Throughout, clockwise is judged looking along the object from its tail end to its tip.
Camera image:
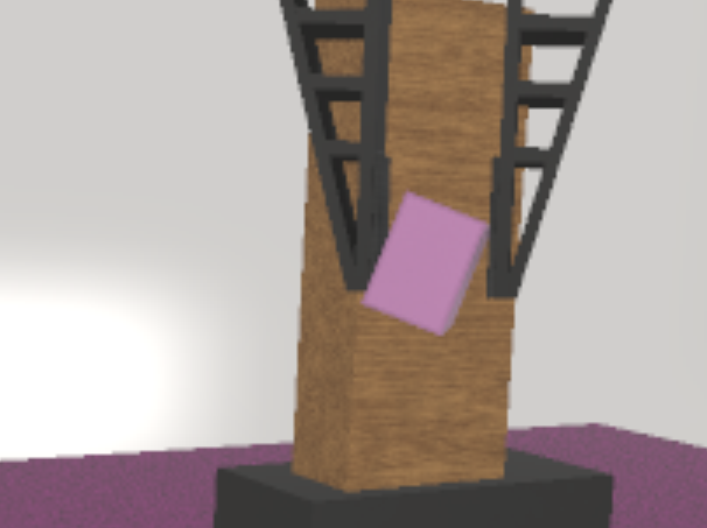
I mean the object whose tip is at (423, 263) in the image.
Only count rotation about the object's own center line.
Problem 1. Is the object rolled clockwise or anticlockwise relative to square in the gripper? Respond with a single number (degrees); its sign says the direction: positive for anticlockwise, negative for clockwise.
20

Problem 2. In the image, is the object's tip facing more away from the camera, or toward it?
toward
